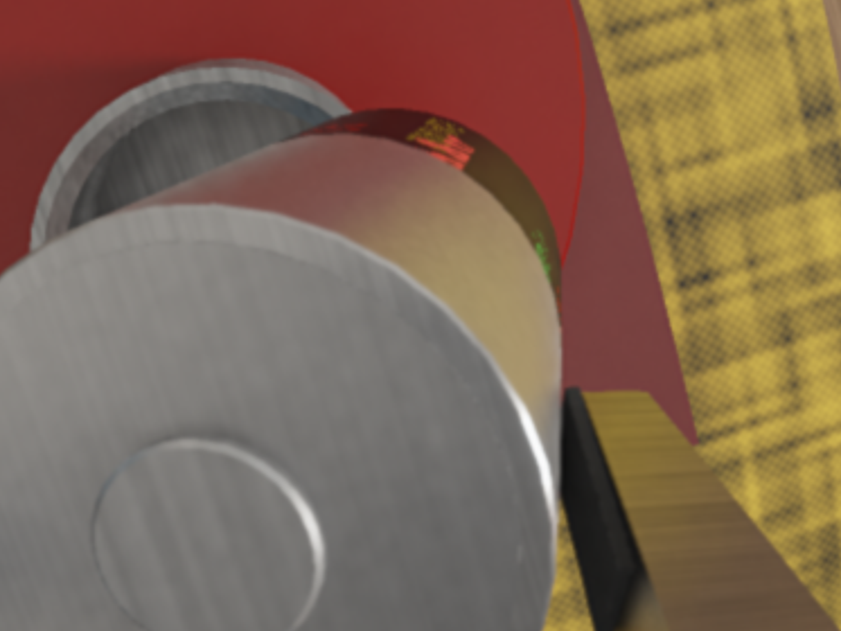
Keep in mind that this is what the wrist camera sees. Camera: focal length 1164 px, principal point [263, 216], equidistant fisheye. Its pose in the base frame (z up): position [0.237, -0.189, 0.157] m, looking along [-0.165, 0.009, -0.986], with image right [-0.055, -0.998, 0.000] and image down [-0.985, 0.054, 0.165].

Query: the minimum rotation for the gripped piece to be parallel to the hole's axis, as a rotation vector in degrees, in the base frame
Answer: [14, -1, 0]
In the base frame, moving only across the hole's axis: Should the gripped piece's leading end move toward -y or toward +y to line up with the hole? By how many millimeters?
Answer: +y, 16.6 mm
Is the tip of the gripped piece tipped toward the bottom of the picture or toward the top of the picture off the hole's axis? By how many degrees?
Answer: 0°
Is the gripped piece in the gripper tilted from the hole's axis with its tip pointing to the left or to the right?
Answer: Right
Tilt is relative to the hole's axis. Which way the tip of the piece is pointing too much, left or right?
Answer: It points too much to the right.
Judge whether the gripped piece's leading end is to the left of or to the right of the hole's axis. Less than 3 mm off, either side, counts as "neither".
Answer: Right
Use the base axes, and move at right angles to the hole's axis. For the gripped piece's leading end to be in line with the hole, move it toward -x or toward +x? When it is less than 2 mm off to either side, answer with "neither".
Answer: neither
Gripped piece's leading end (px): [392, 276]
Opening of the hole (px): [224, 265]
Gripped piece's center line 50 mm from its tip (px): [266, 462]
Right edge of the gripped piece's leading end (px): [561, 285]
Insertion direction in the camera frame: [0.00, -0.16, 0.99]
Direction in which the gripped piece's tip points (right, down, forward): [0.25, -0.16, 0.96]
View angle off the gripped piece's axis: 15°
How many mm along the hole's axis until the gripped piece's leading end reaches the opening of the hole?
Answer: Unclear when looking along the axis: roughly 6 to 19 mm. A look from the side would help.
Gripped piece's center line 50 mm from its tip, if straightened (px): [486, 468]
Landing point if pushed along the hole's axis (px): [383, 259]
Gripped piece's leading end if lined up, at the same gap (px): [221, 283]
